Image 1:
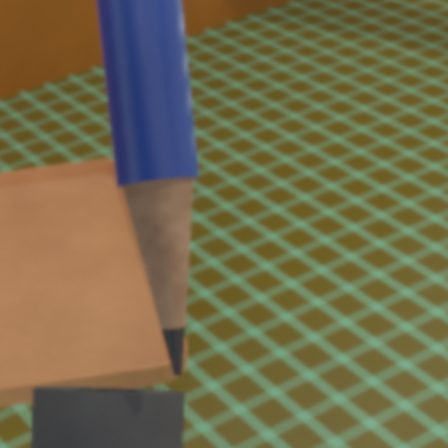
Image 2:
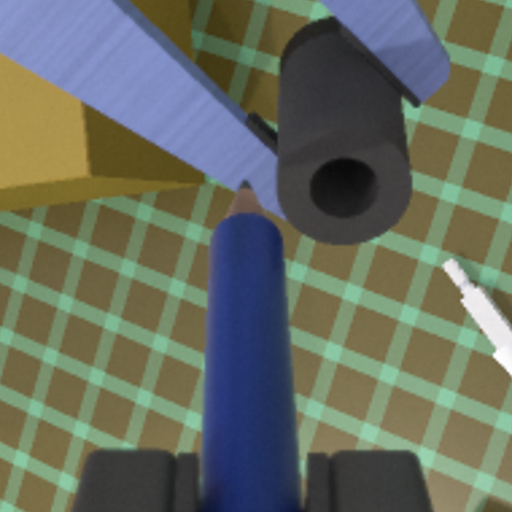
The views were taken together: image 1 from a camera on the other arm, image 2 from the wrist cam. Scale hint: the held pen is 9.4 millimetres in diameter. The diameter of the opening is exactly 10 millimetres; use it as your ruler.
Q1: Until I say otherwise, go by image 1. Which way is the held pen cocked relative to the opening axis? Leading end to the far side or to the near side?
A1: far side

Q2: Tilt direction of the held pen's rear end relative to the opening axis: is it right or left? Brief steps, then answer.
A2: Leading end at [178, 375]
30 mm back along its center line: [150, 113]
If it were straight, that would be at [186, 115]
The difference has a component of 36.7 px left
At about 8.78 px/mm, that's 36.7 / 8.78 = 4.2 mm
Its rear end leans asin(4.2 / 30) = 8° that way, so its leading end points right
Final answer: left

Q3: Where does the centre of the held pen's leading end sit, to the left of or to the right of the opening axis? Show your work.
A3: Leading end at [178, 375], opening at [108, 389]
Gap along the axis ≈ 2.4 mm
Pushed straight in, it lands at [177, 395]
Its miss has a component of 69.0 px right
Scale that way ≈ 8.19 px/mm
Offset = 69.0 / 8.19 = 8.4 mm
Final answer: right

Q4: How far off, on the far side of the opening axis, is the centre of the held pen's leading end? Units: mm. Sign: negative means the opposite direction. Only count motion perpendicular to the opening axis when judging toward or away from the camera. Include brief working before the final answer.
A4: Image 1: leading end at [178, 375], opening at [108, 389]
Image 2: leading end at [245, 182], opening at [344, 188]
Let g be the gap along the axis, d the offset away from image 1's camera, and s the offset to the right in image 1
s ≈ 8.4 mm
In image 1 it looks 2.0 mm out along the axis: 1.0 g + 0.03 d = 2.0
In image 2 it looks -13.8 mm across the axis (right is positive): 0.64 d - 0.77 s = -13.8
Solving: g = 2.3 mm, d = -11.5 mm
Final answer: -11.5
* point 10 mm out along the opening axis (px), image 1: [110, 311]
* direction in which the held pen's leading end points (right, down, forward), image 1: [0.12, 0.99, 0.11]
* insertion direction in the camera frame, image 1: [-0.03, 1.00, 0.04]
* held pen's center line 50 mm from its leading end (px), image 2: [248, 350]
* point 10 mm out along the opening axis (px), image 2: [346, 225]
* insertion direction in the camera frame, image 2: [0.01, -0.61, 0.79]
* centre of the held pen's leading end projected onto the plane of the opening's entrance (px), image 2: [245, 174]
